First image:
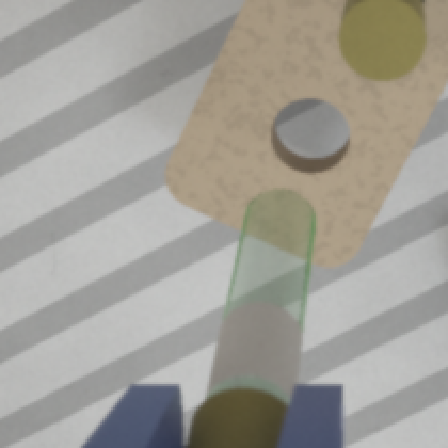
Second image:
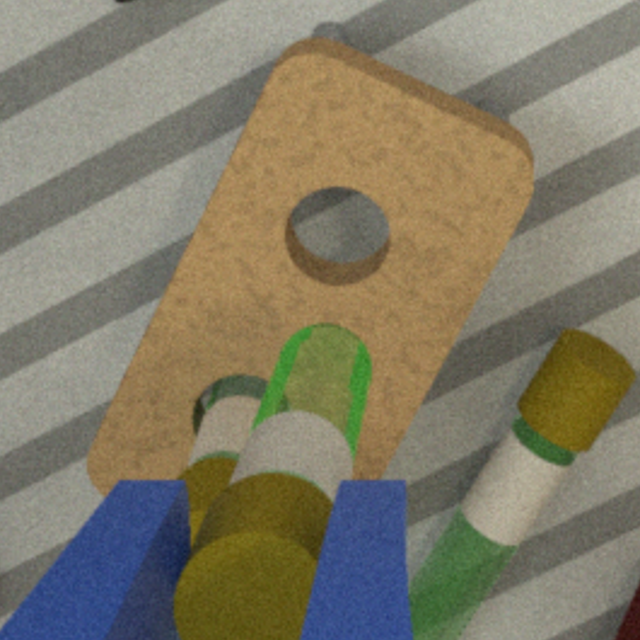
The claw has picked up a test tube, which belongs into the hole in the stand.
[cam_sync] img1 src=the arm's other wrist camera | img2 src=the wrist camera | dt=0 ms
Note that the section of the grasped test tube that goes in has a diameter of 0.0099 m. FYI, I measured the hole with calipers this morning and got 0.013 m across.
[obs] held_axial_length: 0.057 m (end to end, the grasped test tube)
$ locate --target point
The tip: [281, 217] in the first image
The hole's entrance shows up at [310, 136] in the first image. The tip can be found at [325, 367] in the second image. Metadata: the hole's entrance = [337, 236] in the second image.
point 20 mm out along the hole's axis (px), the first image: [301, 180]
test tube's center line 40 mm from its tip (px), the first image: [250, 400]
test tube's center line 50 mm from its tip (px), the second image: [266, 567]
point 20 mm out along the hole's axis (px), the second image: [322, 303]
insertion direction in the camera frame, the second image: [0.00, -0.28, 0.96]
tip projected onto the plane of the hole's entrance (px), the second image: [350, 239]
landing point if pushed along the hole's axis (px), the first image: [300, 134]

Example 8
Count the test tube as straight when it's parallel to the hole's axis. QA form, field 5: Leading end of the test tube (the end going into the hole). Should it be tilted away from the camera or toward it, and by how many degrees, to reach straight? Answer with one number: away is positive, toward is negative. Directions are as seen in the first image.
8°

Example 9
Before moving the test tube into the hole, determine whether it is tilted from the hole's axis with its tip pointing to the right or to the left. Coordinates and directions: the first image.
left

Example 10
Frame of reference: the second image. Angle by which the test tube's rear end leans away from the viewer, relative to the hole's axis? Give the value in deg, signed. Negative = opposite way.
-8

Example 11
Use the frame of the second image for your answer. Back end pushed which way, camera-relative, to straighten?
Away from the camera.
